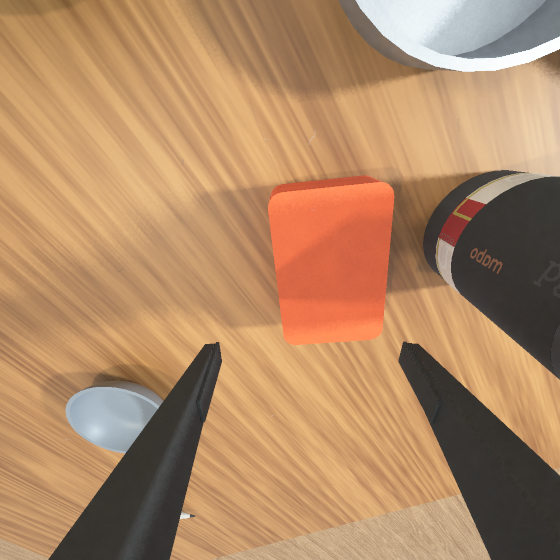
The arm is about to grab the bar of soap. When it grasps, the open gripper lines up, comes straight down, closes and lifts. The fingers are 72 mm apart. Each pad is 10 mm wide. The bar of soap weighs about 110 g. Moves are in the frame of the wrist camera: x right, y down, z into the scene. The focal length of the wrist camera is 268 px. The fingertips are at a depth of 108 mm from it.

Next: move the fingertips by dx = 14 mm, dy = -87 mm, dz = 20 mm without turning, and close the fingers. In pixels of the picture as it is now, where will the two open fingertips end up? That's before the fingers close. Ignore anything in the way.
(259, 158) and (411, 156)

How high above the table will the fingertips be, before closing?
11 mm

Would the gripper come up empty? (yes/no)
yes
